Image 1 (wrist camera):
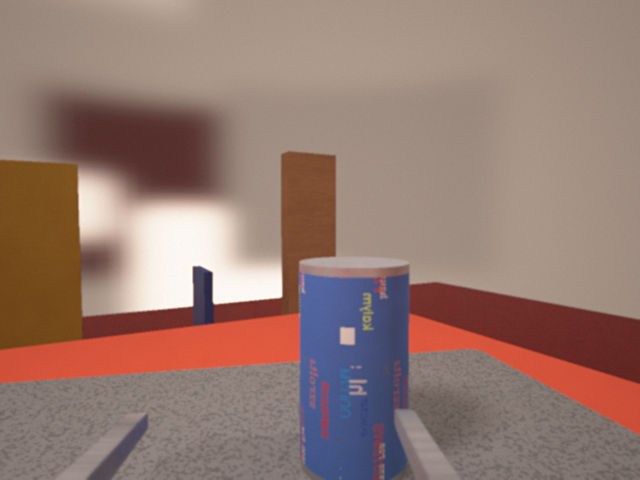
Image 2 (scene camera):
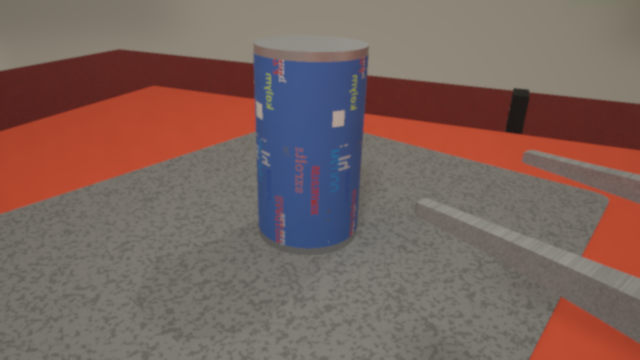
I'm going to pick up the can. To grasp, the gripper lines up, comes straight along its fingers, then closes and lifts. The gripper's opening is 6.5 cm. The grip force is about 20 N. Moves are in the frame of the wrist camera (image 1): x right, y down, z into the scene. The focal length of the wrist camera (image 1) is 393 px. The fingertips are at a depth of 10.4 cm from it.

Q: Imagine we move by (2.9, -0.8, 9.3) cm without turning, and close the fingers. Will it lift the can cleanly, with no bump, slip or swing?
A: No.
